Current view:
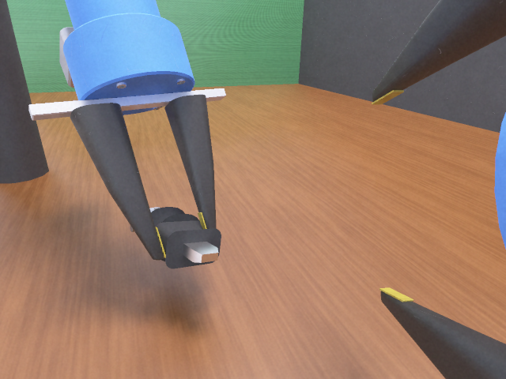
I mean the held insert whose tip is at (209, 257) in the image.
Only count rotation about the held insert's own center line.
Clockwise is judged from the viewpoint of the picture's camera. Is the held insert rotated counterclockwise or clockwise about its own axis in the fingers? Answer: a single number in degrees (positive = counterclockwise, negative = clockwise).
-16
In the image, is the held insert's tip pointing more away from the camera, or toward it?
toward
